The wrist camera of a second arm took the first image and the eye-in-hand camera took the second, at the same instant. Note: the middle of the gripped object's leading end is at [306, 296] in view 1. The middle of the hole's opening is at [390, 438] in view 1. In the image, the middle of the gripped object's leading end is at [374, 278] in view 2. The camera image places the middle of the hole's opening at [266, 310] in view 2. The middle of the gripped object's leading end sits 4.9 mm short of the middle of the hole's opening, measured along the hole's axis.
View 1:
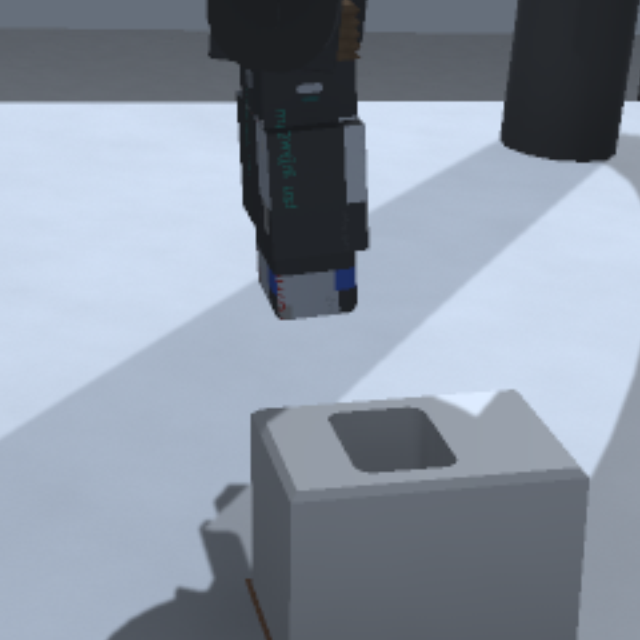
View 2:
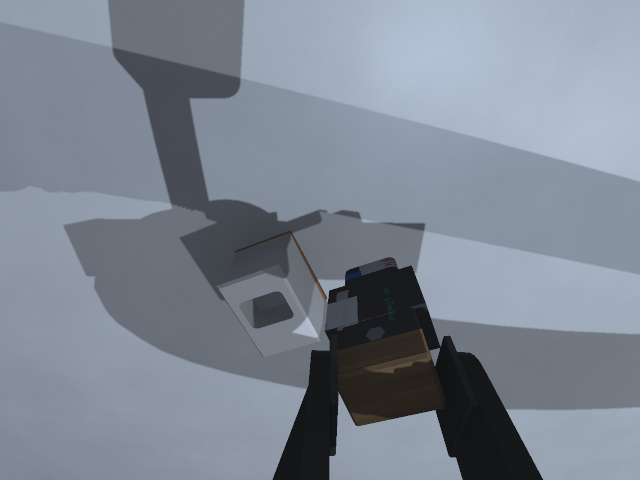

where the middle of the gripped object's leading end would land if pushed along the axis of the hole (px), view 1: [306, 319]
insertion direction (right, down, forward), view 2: [0.04, -0.43, 0.90]
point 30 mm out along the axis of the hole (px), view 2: [250, 358]

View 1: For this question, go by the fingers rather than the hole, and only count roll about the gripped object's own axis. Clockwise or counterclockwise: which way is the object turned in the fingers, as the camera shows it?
counterclockwise

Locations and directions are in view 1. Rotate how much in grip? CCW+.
-22°
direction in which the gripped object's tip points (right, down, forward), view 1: [0.07, 0.93, 0.35]
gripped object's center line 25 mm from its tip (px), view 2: [378, 312]

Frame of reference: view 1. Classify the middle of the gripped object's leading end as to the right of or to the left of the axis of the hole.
left
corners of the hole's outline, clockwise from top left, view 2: [236, 303], [280, 289], [295, 317], [253, 329]
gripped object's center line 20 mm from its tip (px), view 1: [302, 202]
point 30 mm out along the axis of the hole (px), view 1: [396, 272]

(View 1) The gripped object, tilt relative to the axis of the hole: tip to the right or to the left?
right

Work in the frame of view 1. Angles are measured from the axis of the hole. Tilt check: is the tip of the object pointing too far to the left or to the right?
right
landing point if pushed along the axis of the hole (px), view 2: [373, 272]
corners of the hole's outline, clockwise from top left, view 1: [324, 413], [421, 405], [462, 465], [357, 474]

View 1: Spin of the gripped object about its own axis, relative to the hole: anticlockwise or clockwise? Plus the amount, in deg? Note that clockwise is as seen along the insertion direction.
1° clockwise

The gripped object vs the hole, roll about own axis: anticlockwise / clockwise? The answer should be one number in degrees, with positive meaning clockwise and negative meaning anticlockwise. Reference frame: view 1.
1

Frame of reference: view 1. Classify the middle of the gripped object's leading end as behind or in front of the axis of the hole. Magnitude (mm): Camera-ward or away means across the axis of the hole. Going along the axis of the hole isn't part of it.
53.7 mm behind

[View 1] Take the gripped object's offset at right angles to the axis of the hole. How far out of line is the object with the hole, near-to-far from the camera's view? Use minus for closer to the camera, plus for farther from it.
+53.7 mm

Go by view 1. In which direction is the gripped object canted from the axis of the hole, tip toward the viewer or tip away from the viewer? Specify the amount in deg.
1° away
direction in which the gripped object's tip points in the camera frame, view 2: [0.07, -0.38, 0.92]
